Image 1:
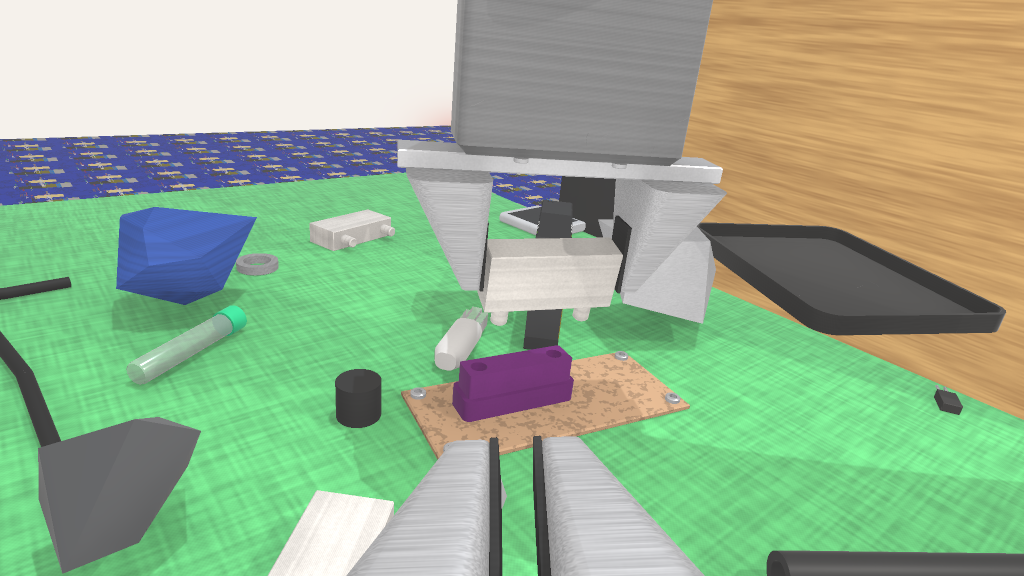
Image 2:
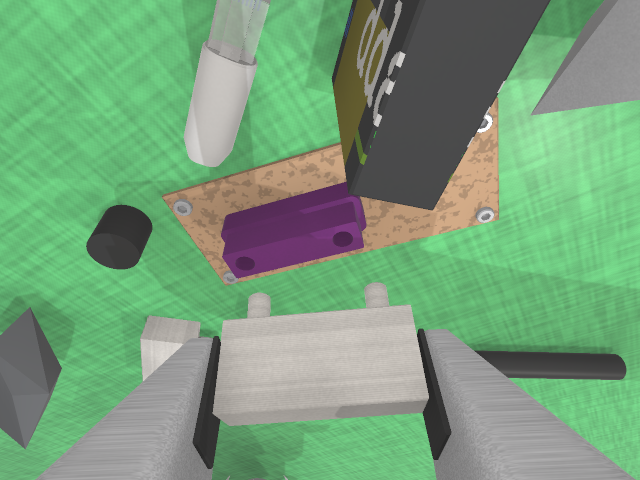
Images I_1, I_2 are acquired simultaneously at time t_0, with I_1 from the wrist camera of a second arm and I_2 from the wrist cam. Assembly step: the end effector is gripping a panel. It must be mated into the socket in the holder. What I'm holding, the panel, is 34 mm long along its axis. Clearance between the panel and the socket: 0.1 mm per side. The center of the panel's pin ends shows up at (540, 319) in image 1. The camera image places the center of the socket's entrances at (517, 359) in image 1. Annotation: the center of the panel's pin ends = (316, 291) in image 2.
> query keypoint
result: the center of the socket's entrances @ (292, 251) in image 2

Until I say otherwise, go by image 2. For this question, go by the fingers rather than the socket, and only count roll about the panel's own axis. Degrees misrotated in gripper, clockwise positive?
-5°

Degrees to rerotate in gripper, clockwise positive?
+5°

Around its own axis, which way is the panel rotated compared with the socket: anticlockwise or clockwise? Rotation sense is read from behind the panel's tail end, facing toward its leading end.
Clockwise

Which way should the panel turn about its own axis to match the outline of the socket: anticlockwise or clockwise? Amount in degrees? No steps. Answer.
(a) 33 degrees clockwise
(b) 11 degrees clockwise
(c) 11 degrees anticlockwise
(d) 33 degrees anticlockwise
c

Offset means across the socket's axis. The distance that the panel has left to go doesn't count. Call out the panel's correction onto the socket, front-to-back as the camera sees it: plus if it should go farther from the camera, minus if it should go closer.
+1.0 mm

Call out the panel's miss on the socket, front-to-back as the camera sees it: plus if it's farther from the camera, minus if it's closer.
-1.0 mm

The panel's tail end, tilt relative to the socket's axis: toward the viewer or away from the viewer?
Away

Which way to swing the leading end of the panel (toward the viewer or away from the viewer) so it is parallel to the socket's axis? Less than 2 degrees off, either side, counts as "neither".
Away

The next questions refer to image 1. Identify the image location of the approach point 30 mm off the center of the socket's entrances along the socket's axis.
(524, 292)

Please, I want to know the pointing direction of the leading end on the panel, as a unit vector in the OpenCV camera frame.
[-0.14, 0.81, 0.57]

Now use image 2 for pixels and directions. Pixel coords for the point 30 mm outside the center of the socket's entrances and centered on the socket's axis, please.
(290, 328)

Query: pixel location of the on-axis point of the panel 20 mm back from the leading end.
(319, 358)

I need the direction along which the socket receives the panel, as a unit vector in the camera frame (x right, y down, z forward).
[-0.03, -0.67, 0.74]

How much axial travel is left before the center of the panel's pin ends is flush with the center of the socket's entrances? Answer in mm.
18.0 mm

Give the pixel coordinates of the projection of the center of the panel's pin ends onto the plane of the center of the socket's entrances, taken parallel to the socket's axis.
(315, 249)

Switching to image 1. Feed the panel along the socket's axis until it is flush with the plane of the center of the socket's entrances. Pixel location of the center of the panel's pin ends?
(535, 358)
